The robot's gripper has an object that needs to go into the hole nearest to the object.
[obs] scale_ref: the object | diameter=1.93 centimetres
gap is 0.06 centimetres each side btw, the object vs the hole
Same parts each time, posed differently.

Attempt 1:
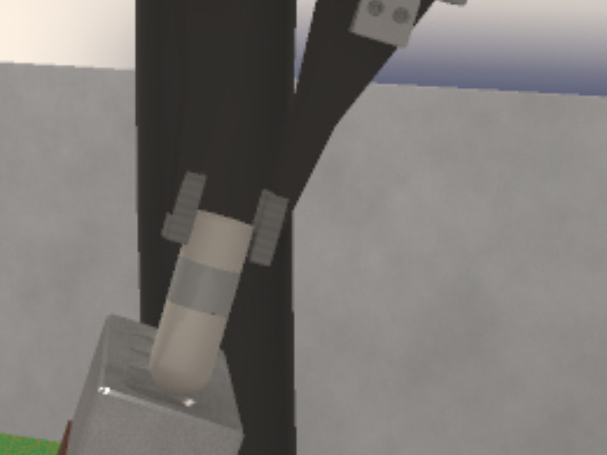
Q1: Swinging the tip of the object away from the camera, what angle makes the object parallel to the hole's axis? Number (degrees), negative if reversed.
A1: 0
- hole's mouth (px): x=159, y=393

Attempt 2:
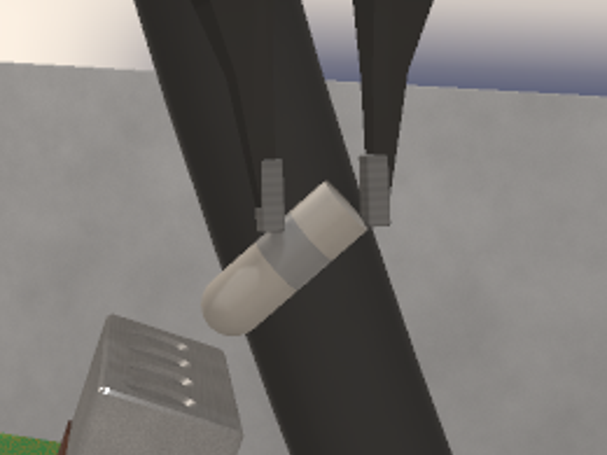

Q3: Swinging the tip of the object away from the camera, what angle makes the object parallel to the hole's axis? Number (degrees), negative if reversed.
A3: -5
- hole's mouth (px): x=159, y=393

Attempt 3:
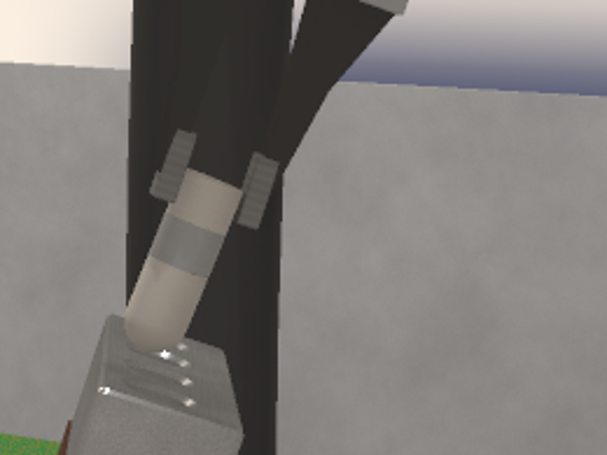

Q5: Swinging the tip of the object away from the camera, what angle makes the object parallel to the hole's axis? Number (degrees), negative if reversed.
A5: 1
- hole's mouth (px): x=159, y=393

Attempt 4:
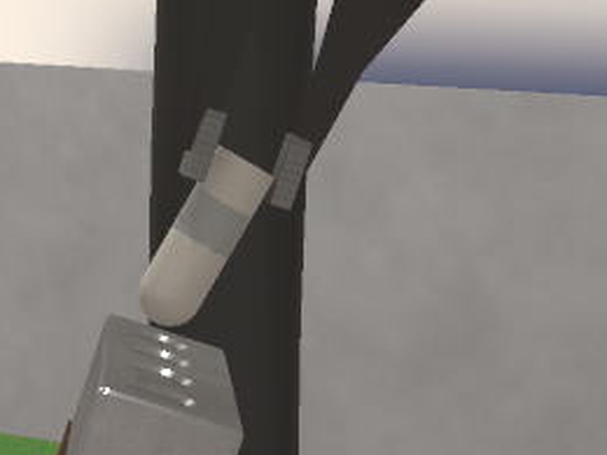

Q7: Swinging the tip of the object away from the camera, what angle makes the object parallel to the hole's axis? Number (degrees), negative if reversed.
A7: 3
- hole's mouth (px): x=159, y=393

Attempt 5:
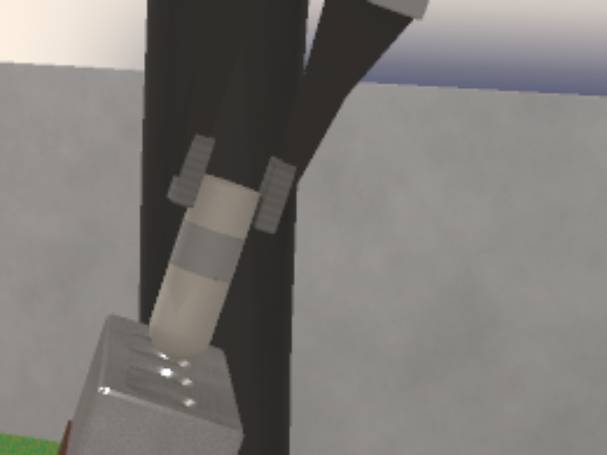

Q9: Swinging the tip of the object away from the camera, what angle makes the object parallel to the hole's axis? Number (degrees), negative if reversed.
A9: 0
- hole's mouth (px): x=159, y=393

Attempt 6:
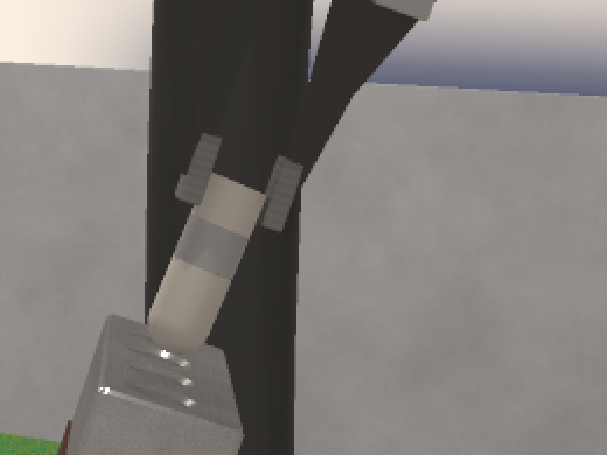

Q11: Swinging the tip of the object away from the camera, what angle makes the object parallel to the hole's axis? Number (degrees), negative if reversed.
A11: 4
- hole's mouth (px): x=159, y=393

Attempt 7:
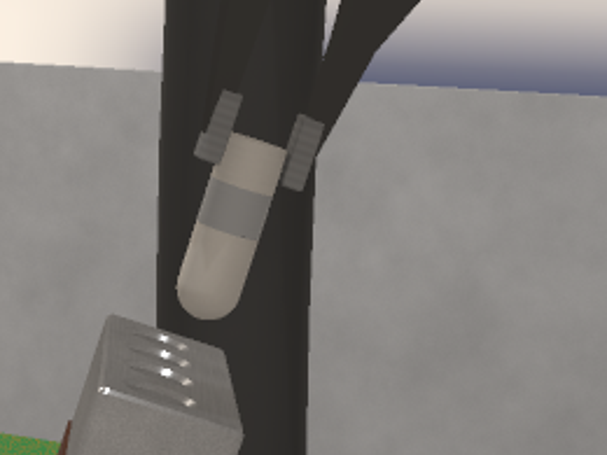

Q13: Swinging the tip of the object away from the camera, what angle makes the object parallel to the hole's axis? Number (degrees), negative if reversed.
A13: 0
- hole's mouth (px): x=159, y=393
